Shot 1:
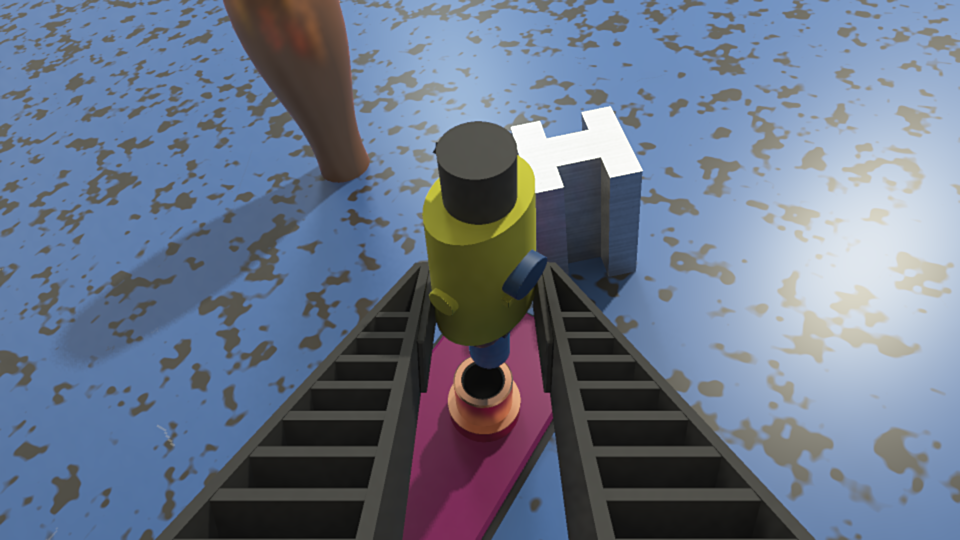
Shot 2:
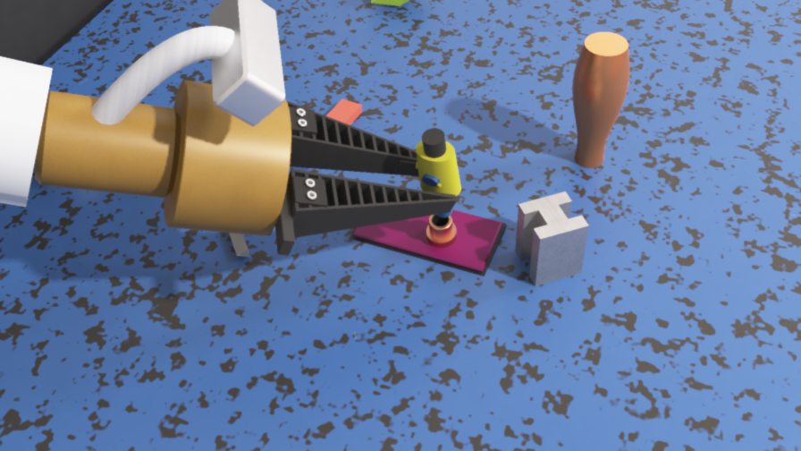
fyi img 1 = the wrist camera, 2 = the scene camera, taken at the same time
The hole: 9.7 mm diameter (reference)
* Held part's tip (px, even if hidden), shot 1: (489, 350)
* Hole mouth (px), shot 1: (483, 379)
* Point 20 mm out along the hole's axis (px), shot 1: (480, 336)
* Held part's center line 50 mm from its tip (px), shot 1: (480, 209)
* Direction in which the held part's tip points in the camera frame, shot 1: [0.04, 0.57, 0.82]
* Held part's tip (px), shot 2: (444, 211)
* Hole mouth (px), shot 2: (440, 219)
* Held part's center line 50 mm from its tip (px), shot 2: (435, 154)
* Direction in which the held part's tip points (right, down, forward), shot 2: [0.13, 0.61, 0.78]
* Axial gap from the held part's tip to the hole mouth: 9.0 mm
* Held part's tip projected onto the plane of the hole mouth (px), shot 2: (445, 221)
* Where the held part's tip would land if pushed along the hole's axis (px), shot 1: (490, 369)
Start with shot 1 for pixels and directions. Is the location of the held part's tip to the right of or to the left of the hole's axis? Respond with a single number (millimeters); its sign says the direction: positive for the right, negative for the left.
1.8
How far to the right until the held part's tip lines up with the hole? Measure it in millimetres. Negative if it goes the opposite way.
-1.8
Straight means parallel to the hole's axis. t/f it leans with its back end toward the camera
true
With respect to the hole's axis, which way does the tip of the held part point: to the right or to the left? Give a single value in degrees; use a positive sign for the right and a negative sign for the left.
1.0
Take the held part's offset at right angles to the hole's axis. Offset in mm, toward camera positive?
-2.6 mm
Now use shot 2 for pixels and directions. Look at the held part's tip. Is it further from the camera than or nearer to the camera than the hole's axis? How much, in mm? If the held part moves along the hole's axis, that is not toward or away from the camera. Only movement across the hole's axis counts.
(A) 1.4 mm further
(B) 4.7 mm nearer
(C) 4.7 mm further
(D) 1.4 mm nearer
D
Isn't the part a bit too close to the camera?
Yes
